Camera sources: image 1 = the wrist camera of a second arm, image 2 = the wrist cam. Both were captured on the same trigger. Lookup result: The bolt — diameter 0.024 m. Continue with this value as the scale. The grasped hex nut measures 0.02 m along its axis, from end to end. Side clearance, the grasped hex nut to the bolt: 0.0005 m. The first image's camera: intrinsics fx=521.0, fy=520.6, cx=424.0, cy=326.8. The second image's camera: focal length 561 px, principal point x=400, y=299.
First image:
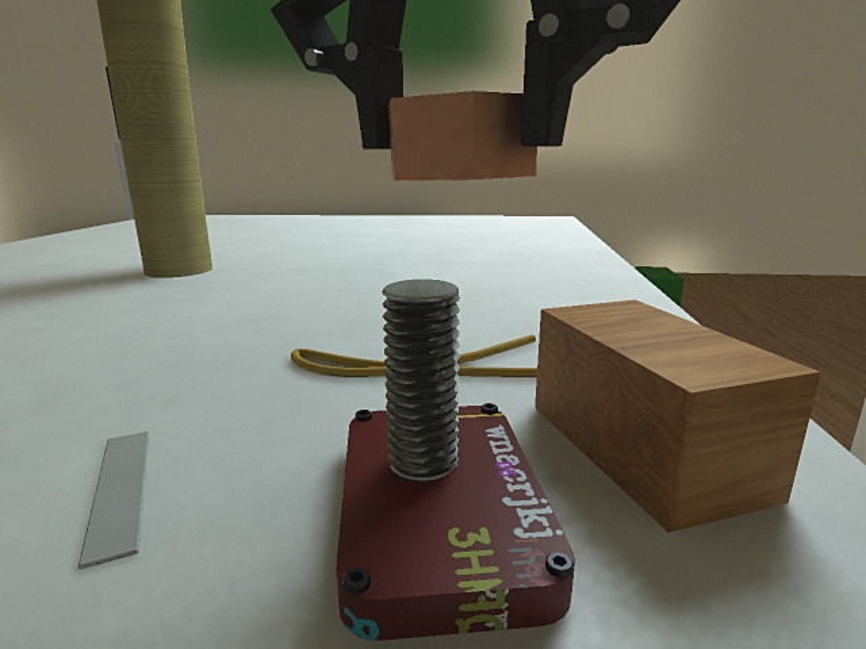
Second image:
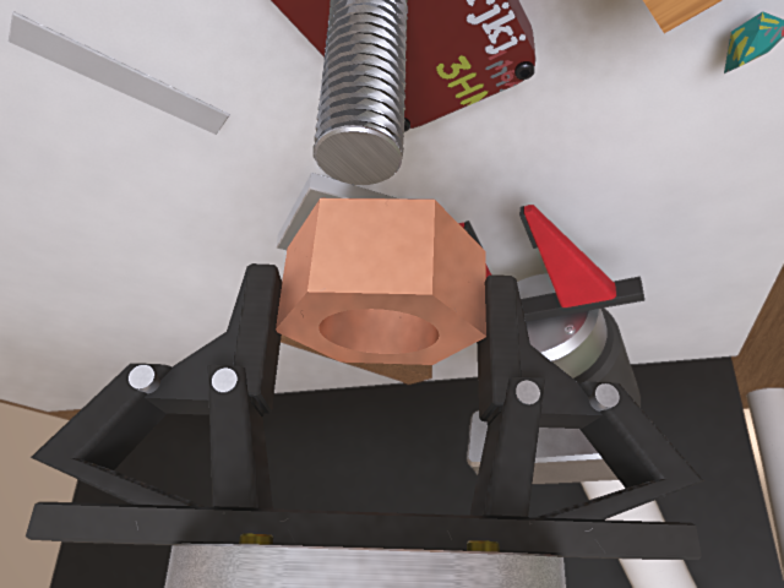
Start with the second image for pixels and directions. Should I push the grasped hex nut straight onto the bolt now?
No. Shift the grasped hex nut 7.8 mm to the left and 9.5 mm further from the camera. Then slide it straight on.
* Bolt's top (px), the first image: x=420, y=287
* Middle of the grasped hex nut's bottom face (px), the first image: x=459, y=177
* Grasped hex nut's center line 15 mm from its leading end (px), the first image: x=459, y=122
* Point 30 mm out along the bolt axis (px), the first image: x=419, y=184
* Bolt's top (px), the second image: x=358, y=159
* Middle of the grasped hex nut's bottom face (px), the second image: x=385, y=248
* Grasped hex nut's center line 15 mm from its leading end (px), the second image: x=380, y=309
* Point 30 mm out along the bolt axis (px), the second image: x=350, y=260
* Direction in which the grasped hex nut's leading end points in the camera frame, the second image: [0.05, -0.90, 0.42]
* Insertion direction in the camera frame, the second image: [0.03, -0.91, 0.42]
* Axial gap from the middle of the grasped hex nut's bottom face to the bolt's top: 31.6 mm
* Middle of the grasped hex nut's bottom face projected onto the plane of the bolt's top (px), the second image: x=390, y=137
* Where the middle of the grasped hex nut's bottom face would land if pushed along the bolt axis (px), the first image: x=458, y=284
